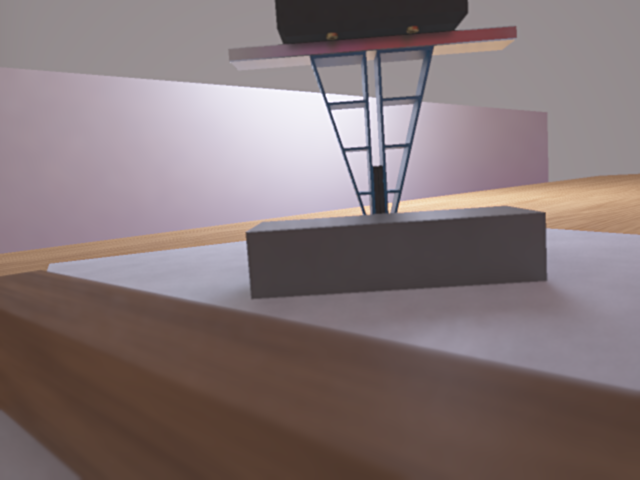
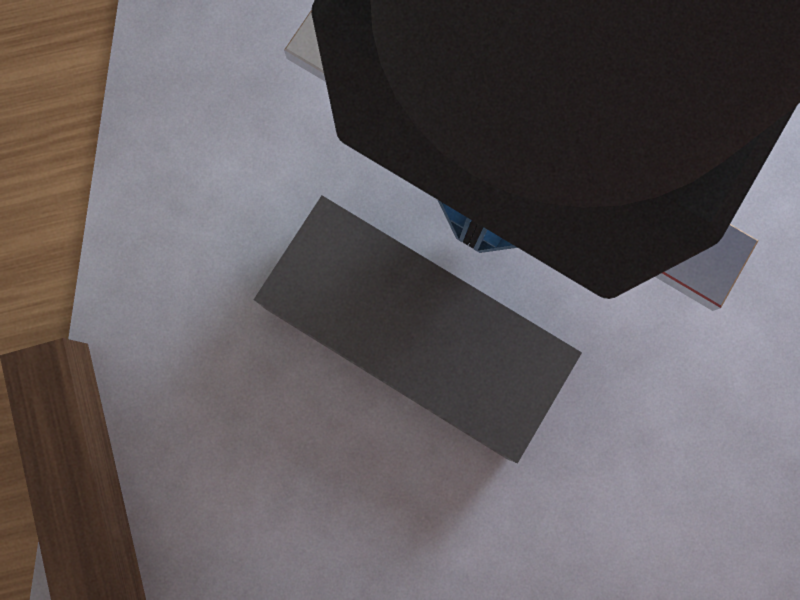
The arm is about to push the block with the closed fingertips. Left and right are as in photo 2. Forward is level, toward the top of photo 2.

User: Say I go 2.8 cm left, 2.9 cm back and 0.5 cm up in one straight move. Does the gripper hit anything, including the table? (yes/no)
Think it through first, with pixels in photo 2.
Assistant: Path of the gripper's tip: (479, 227) to (403, 304)
Height above the table: 1.3 cm to 1.9 cm
After 1.5 cm, a finger hits the block at (435, 264).
Answer: yes
